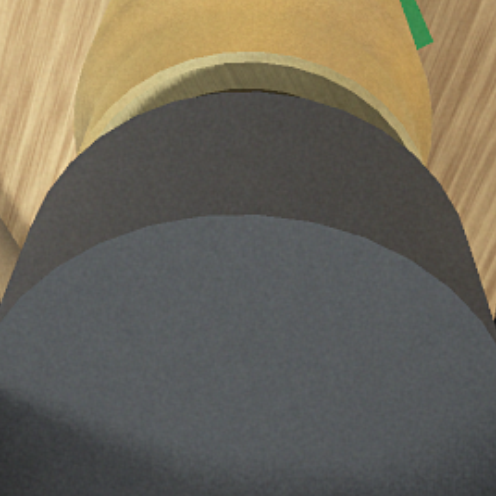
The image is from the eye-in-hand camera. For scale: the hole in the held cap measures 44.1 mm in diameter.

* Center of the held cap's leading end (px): (247, 301)
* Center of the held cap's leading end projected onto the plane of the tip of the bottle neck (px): (249, 234)
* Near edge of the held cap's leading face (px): (254, 91)
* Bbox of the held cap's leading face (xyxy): [23, 91, 473, 472]
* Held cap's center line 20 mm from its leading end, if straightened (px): (243, 423)
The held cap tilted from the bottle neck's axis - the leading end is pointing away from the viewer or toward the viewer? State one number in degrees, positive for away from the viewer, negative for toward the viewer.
0
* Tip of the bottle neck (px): (249, 230)
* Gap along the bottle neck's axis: 14.5 mm
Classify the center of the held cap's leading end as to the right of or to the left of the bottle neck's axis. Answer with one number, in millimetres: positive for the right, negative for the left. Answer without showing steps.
+0.1
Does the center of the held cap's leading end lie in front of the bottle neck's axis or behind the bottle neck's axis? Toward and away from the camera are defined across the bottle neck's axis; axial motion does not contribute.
Behind
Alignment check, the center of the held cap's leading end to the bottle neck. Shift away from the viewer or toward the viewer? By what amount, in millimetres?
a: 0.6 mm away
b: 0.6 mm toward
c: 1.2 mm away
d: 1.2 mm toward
b
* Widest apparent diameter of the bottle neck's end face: 353 px
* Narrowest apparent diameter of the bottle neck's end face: 308 px
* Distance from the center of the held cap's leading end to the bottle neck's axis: 0.6 mm
